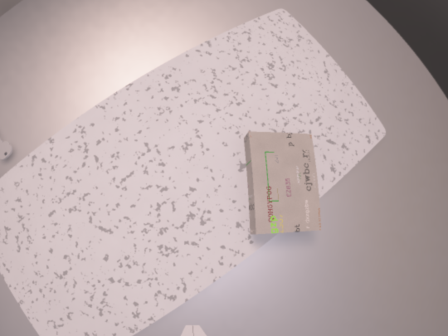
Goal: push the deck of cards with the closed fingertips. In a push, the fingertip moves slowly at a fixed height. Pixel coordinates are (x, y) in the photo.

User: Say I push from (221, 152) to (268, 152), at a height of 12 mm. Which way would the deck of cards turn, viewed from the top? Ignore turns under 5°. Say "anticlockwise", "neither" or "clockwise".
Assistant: clockwise
